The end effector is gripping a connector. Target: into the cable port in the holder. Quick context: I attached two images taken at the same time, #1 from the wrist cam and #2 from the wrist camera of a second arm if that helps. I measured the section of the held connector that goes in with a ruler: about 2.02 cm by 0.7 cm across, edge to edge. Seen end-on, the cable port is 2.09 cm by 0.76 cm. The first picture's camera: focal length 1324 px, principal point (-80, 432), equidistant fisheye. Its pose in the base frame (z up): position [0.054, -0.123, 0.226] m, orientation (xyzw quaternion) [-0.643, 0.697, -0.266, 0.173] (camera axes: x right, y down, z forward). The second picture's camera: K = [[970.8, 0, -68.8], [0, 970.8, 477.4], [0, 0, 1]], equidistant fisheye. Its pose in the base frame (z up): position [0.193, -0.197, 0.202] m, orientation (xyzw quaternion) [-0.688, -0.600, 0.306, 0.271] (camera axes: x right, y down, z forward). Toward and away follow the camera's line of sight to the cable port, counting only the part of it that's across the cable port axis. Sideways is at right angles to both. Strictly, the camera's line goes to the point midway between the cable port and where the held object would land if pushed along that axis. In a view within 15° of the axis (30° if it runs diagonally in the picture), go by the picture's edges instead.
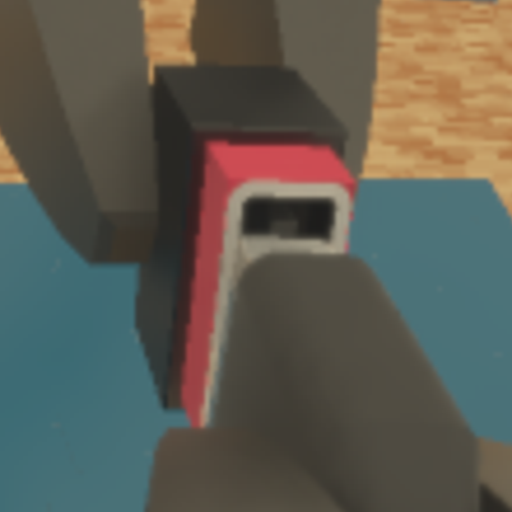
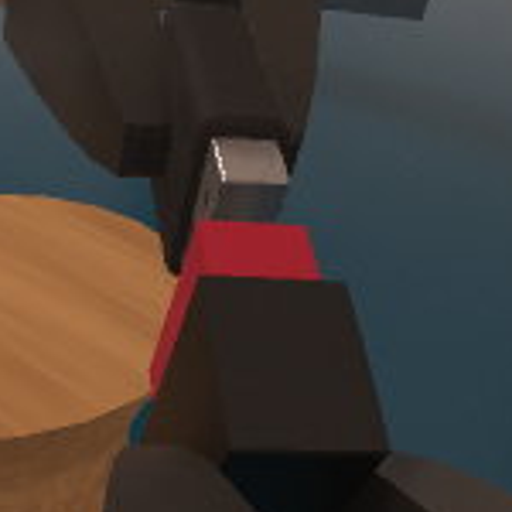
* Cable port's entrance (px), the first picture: (274, 318)
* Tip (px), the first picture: (261, 359)
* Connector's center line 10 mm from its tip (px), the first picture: (293, 436)
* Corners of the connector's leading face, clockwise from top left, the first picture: (237, 234), (329, 239), (280, 471), (196, 470)
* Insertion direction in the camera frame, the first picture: [-0.02, -0.55, 0.84]
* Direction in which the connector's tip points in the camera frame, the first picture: [-0.01, -0.56, 0.83]
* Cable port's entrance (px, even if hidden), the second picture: (221, 303)
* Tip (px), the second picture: (236, 251)
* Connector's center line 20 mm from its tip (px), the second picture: (203, 123)
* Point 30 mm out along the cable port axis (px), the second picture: (174, 101)
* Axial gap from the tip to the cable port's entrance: 6.7 mm
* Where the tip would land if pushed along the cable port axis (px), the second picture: (248, 303)
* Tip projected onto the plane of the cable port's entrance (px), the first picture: (241, 316)

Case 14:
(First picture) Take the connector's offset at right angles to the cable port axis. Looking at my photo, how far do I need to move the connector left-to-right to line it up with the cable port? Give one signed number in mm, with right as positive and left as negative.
+2.4 mm

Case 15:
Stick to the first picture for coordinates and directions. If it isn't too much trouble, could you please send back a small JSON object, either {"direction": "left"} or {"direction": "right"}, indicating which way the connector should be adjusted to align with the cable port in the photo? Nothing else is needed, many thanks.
{"direction": "right"}

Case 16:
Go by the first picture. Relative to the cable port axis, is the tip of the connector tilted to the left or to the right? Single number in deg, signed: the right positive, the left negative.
1

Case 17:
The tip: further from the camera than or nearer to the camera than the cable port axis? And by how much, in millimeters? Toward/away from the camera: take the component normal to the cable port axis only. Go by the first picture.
1.5 mm nearer

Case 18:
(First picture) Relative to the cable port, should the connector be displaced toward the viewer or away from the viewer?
Away from the viewer

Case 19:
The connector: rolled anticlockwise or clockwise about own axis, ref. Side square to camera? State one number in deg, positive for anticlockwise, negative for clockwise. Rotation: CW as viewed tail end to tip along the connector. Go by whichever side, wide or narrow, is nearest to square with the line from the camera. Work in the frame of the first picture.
-30

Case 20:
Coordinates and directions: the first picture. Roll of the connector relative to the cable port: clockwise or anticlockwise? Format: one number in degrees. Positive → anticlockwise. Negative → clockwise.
-2

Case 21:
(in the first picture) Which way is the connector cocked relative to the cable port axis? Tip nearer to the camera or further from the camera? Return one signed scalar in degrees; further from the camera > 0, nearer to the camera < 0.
-1
